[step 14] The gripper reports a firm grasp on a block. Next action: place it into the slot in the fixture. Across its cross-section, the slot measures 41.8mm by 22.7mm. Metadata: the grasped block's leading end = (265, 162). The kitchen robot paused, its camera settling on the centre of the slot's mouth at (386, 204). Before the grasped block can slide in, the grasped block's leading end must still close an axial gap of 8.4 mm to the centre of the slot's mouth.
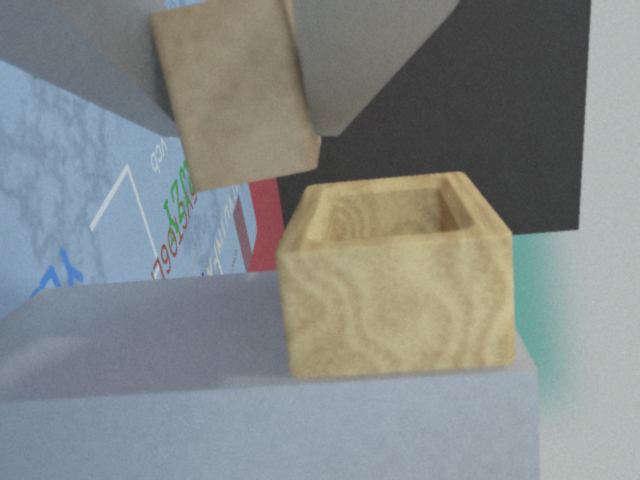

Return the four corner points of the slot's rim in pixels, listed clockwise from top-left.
(332, 187), (437, 178), (464, 227), (317, 239)
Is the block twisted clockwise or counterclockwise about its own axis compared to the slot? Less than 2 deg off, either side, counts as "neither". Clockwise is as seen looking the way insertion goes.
counterclockwise
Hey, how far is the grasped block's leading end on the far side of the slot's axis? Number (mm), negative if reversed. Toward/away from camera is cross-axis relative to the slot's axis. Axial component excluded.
12.2
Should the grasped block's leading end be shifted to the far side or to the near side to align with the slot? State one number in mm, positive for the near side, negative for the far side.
12.2
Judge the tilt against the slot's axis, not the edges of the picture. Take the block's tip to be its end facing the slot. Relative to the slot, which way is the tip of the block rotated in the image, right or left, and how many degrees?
Right, 5 degrees
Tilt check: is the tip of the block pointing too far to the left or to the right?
right
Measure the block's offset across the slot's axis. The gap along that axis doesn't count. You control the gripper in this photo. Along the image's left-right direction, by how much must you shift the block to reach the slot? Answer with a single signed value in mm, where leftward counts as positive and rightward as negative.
-22.3 mm
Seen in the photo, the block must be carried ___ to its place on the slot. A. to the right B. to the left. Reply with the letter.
A
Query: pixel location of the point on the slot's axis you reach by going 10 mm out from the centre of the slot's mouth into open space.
(382, 150)
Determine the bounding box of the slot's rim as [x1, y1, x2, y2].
[317, 178, 464, 239]
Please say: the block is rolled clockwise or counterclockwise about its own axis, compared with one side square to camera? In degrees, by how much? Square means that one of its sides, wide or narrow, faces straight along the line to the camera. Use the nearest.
8 deg clockwise
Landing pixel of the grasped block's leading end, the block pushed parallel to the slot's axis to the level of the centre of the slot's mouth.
(270, 203)
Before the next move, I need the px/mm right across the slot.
5.4
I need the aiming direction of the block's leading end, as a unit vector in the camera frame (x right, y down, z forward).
[0.20, 0.94, 0.26]
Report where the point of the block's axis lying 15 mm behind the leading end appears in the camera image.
(248, 87)
